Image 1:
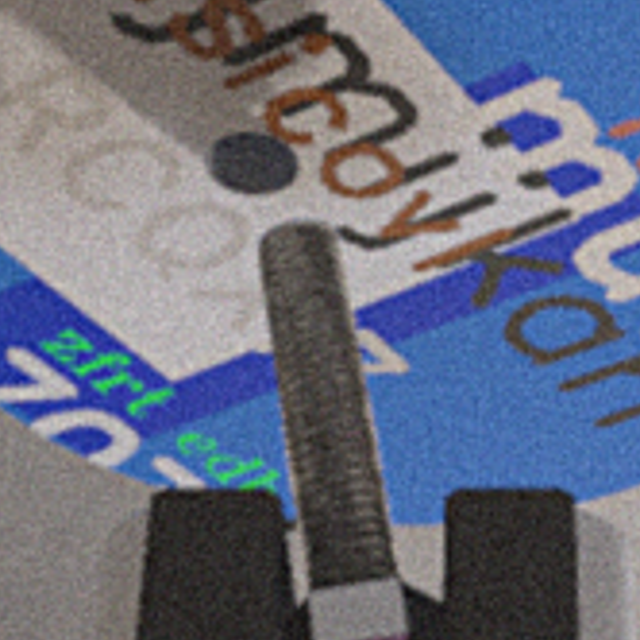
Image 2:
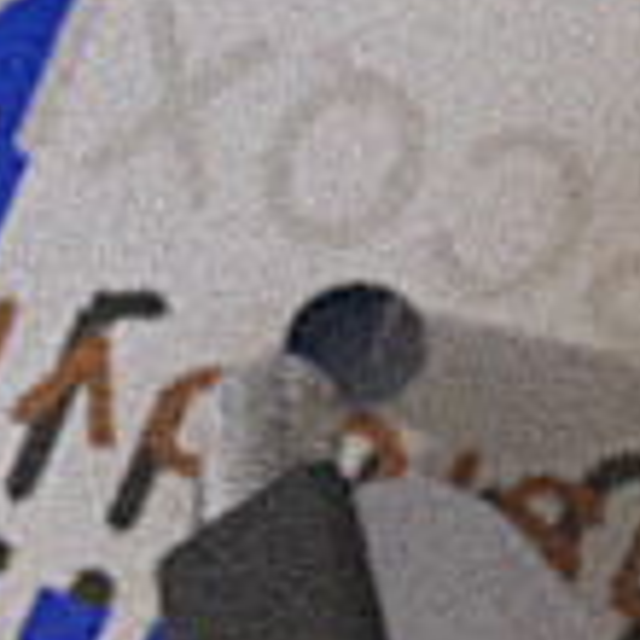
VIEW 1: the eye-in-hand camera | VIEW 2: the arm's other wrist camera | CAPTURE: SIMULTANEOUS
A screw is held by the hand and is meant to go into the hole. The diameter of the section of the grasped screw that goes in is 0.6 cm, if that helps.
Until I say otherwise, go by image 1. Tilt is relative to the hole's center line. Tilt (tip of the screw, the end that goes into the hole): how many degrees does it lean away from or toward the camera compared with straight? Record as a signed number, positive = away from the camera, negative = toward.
-3°
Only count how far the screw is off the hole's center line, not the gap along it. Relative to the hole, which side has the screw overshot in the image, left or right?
Right
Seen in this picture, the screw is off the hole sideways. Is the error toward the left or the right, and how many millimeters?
Toward the right, 3.6 mm
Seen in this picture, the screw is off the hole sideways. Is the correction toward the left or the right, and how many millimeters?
Toward the left, 3.6 mm
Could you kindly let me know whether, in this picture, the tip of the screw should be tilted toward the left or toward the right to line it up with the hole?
The tip should be tilted toward the right.
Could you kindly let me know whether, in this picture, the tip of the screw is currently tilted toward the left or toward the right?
The tip is tilted toward the left.
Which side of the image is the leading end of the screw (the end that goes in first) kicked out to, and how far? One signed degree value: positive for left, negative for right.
11°
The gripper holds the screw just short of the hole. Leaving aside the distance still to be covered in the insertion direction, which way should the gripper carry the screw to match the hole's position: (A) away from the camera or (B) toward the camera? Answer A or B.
B
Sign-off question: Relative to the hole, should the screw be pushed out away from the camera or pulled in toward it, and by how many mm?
In toward the camera, 2.1 mm
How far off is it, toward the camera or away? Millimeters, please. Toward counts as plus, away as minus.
-2.1 mm
